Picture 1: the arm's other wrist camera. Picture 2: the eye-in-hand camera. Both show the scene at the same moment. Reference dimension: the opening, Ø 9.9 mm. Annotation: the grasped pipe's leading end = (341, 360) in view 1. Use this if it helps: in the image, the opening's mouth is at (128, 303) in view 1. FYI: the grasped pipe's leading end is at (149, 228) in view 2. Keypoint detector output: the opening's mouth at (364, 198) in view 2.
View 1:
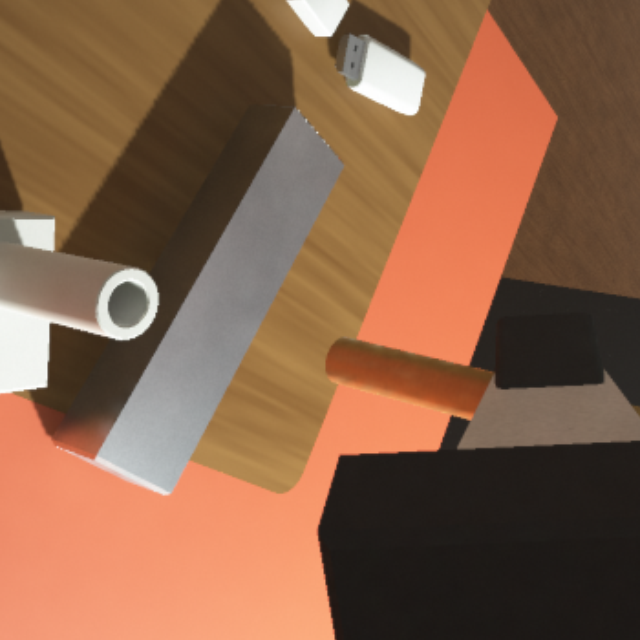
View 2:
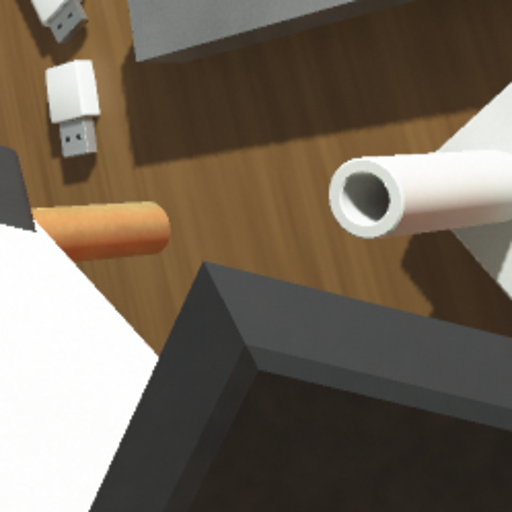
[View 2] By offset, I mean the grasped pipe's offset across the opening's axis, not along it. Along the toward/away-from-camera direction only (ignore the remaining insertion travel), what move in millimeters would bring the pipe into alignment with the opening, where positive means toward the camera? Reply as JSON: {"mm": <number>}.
{"mm": -1.9}

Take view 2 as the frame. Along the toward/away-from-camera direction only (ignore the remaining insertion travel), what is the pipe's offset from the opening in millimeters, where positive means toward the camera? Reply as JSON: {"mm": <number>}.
{"mm": 1.9}

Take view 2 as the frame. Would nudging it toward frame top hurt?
No

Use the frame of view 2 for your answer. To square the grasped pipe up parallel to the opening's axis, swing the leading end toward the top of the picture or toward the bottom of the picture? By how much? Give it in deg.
1 deg up

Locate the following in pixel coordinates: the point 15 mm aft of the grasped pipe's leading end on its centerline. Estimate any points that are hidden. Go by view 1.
(408, 377)

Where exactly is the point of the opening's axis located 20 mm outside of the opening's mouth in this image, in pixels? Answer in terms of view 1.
(192, 318)

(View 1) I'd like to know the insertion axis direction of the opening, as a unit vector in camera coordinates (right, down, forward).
[-0.85, -0.13, 0.52]

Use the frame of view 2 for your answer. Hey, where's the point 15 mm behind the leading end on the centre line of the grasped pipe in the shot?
(81, 233)

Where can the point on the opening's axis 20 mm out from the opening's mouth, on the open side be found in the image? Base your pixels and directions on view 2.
(300, 204)

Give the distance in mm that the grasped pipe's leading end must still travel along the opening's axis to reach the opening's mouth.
62.0 mm

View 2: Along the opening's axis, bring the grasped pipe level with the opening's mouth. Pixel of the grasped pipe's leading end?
(374, 204)

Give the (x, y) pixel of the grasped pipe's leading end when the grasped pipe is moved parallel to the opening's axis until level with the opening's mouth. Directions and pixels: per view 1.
(119, 308)
